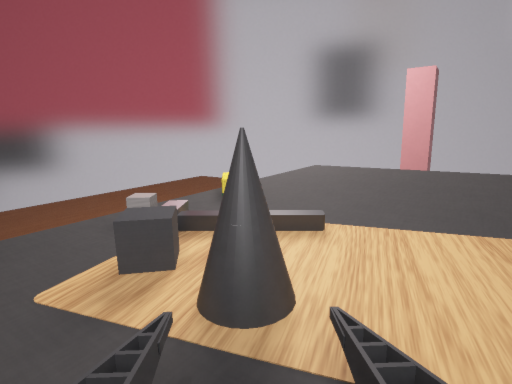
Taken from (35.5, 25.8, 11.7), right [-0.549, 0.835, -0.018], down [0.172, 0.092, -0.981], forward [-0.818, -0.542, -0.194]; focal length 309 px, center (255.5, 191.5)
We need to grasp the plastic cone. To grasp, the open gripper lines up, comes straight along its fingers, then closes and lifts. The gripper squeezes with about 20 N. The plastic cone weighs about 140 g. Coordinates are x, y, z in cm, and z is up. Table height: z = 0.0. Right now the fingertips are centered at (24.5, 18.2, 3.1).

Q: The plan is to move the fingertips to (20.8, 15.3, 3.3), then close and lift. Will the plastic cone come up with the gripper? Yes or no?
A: No

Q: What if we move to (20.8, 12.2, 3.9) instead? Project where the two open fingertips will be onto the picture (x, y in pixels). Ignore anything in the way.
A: (152, 251) and (263, 248)

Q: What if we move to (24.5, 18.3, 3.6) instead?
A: (173, 307) and (332, 302)

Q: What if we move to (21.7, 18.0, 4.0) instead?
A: (208, 275) and (344, 271)

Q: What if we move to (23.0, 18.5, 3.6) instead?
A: (199, 295) and (346, 290)

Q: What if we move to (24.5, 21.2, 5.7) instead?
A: (219, 282) and (401, 277)

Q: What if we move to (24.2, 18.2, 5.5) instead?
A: (174, 266) and (333, 262)

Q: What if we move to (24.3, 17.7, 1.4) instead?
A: (172, 343) and (321, 338)
